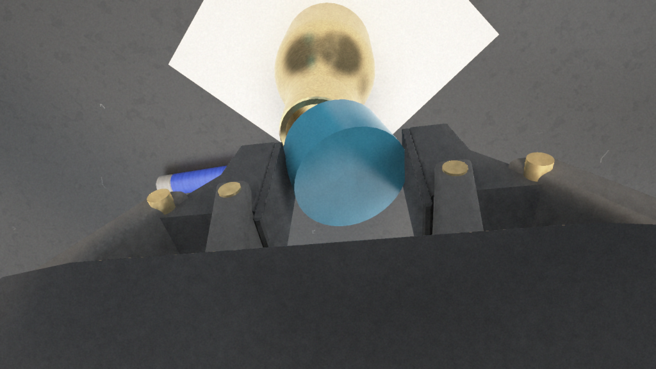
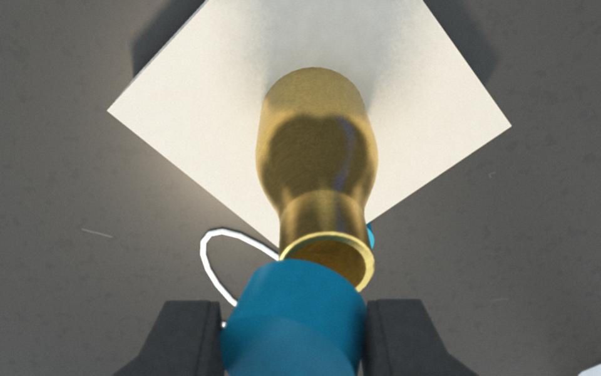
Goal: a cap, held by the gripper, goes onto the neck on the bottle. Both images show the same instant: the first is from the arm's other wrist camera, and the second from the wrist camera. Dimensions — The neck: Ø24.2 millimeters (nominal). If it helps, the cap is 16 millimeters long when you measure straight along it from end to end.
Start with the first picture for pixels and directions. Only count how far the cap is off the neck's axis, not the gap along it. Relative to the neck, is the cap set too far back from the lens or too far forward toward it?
Too far forward toward the lens, 2.0 mm.

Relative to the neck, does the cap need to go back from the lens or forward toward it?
Back from the lens, 2.0 mm.

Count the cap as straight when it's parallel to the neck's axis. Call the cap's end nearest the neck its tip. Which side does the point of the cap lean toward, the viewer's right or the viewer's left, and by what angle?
The viewer's left, 16.7°

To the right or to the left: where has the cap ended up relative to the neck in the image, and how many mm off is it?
To the right, 5.1 mm

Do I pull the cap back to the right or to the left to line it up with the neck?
left

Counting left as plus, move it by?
5.1 mm

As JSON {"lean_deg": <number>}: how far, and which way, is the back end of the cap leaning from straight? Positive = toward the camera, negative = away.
{"lean_deg": 2.1}

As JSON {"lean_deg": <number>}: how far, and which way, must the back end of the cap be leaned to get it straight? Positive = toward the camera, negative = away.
{"lean_deg": -2.1}

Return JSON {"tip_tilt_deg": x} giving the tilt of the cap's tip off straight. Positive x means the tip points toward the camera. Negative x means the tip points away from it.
{"tip_tilt_deg": -2.1}
